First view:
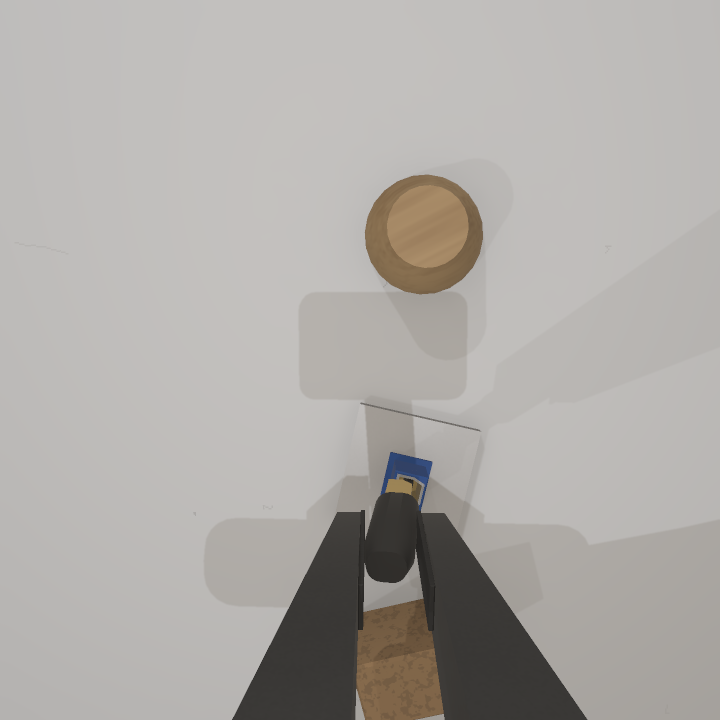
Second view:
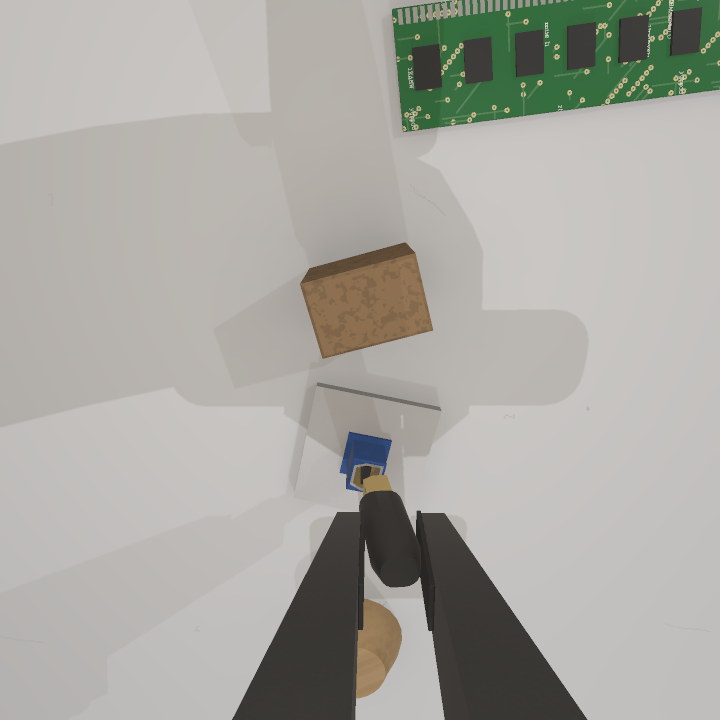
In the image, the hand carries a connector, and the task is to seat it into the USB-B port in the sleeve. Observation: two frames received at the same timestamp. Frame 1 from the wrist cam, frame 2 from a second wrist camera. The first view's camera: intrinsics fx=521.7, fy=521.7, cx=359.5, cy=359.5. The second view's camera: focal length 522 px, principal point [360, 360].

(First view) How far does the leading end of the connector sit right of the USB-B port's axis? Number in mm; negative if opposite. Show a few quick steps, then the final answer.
Tip at [400, 491], USB-B port at [408, 491]
Gap along the axis ≈ 3.6 mm
Pushed straight in, it lands at [400, 487]
Its miss has a component of 7.7 px left
Scale that way ≈ 3.14 px/mm
Offset = 7.7 / 3.14 = 2.5 mm
Answer: -2.5

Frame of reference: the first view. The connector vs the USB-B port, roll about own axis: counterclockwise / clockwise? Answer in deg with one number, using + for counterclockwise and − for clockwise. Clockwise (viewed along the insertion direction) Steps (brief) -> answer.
Across its tip, its midline runs from [388, 490] to [412, 492]
Matched to the USB-B port, that would run from [389, 488] to [411, 494]
So it's rolled about 12° counterclockwise
Answer: 12

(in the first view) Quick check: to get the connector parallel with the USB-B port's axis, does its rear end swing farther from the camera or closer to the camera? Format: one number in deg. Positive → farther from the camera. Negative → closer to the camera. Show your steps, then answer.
If it were straight, the connector would be seen about 19° from end-on
It's seen about 24° from end-on
Its rear end leans 24 - 19 = 5° farther from the camera, so its tip points closer to the camera
Answer: -5

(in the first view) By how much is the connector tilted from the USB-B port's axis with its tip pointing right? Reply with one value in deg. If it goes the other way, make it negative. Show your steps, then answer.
Tip at [400, 491]
30 mm back along its center line: [391, 539]
If it were straight, that would be at [404, 530]
The difference has a component of 13.6 px left
At about 3.91 px/mm, that's 13.6 / 3.91 = 3.5 mm
Its rear end leans asin(3.5 / 30) = 7° that way, so its tip points right
Answer: 7

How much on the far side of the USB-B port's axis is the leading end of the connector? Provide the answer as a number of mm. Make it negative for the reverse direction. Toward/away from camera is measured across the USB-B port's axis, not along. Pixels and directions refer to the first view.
-1.5

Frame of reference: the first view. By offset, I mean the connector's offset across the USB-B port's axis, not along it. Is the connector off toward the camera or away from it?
toward
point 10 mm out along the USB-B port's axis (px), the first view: [409, 502]
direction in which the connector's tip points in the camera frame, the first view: [0.15, -0.16, 0.97]
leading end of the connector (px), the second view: [374, 486]
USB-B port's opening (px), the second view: [366, 477]
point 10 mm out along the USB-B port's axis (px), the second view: [366, 494]
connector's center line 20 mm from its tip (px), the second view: [384, 520]
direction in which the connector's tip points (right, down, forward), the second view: [-0.11, -0.23, 0.97]
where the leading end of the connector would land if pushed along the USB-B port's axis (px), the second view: [374, 480]
